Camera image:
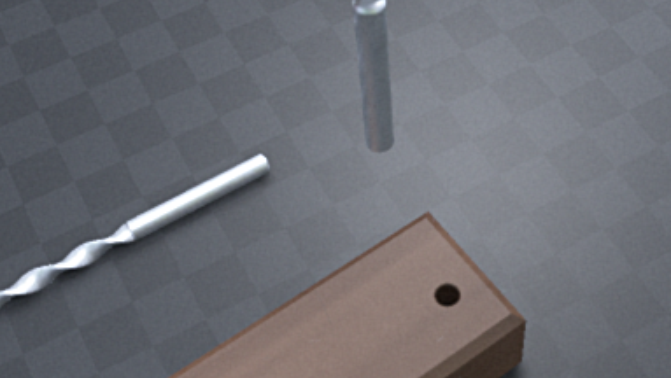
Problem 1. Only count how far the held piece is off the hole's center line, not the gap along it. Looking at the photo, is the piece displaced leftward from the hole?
Yes
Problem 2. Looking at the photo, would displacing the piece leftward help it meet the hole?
No
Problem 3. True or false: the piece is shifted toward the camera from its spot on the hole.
False
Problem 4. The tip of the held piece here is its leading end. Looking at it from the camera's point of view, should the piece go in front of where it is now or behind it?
front
